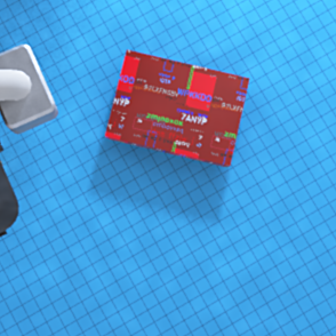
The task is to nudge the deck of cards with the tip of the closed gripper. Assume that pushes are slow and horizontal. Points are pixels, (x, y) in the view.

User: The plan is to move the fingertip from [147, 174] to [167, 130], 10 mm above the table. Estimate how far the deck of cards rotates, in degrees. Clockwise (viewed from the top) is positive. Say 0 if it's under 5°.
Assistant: 0
